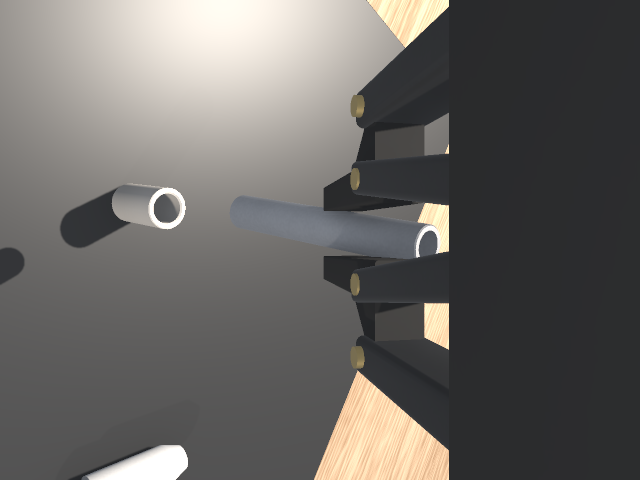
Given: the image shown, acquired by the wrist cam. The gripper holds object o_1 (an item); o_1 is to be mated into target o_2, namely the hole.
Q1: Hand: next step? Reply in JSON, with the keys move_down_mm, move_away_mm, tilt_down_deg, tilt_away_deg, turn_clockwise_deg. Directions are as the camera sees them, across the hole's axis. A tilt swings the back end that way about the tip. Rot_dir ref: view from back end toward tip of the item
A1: {"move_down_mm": 2.7, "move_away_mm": -2.9, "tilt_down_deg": -2, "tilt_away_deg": -2, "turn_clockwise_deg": 0}
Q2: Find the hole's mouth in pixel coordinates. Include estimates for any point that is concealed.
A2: (167, 208)
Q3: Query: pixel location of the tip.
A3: (243, 211)
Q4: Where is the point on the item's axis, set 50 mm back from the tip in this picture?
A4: (366, 234)
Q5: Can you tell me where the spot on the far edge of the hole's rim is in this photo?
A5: (180, 210)
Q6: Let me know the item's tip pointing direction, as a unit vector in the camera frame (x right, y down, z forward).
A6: [-0.70, -0.15, 0.69]
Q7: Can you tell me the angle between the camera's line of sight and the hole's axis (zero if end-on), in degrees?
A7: 31 deg
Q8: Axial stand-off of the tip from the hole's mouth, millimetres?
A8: 39.1 mm
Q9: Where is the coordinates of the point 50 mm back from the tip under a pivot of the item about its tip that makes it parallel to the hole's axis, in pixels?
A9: (363, 229)
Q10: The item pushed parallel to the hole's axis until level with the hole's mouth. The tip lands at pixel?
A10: (176, 202)
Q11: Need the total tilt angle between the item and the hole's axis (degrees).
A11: 2 deg
